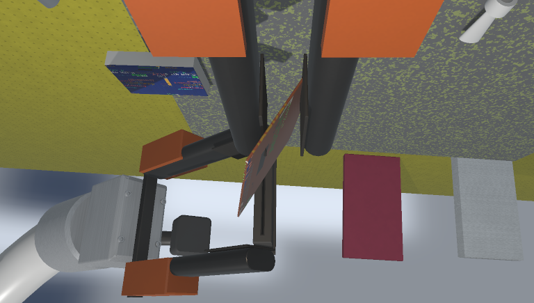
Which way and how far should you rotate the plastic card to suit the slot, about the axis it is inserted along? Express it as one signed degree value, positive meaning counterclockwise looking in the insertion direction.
+30°
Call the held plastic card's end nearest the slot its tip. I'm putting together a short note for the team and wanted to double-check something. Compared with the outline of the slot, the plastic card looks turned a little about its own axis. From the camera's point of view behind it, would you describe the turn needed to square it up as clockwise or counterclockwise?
Counterclockwise
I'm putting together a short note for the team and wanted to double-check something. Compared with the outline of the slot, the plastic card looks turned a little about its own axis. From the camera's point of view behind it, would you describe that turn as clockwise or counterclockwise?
Clockwise
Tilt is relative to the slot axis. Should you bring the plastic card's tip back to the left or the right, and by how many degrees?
The right, 8°
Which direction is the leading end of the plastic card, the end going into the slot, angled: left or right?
left
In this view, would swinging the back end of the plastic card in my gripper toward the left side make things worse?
No
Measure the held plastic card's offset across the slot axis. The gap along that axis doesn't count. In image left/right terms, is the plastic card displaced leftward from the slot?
No
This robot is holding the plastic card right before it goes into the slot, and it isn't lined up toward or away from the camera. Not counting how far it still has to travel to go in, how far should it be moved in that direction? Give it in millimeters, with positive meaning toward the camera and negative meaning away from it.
+4 mm
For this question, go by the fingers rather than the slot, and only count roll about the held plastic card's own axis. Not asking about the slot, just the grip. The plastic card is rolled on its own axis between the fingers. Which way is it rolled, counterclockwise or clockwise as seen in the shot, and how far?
Clockwise, 30°
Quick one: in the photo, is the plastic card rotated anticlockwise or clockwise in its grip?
It's rotated clockwise in its grip.
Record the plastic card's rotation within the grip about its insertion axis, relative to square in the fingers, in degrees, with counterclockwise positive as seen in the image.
-30°
